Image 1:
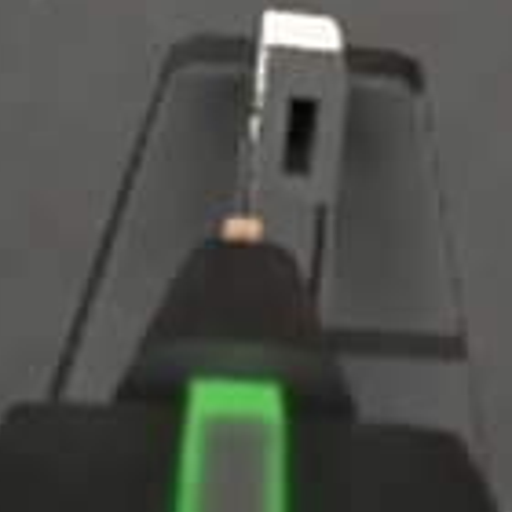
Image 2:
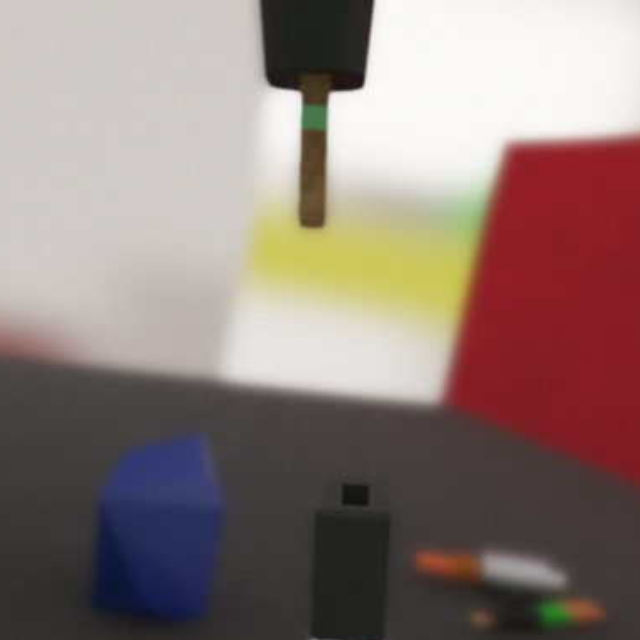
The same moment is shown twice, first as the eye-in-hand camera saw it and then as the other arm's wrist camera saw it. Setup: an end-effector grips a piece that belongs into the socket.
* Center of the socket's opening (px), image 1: (300, 136)
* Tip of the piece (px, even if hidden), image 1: (240, 260)
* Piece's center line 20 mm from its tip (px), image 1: (234, 395)
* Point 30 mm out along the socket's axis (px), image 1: (315, 275)
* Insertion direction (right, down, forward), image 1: [0.06, -0.09, 0.99]
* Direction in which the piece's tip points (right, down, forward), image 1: [0.07, -0.09, 0.99]
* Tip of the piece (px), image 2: (312, 228)
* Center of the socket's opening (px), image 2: (355, 494)
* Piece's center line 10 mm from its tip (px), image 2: (316, 65)
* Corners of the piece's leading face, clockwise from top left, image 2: (299, 227), (323, 228), (324, 229), (302, 229)
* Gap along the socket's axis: 19.3 mm
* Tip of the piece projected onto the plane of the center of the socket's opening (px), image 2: (304, 503)
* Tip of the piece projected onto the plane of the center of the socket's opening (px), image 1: (243, 174)
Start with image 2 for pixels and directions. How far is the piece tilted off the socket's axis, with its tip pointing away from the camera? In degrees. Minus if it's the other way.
0
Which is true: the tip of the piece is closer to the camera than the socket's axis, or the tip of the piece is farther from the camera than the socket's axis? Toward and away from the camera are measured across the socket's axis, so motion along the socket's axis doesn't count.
Closer
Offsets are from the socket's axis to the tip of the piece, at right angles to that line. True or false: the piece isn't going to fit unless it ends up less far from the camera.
False
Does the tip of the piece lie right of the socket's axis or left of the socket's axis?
Left
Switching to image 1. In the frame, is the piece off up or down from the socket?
down
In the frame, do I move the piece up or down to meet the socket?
up
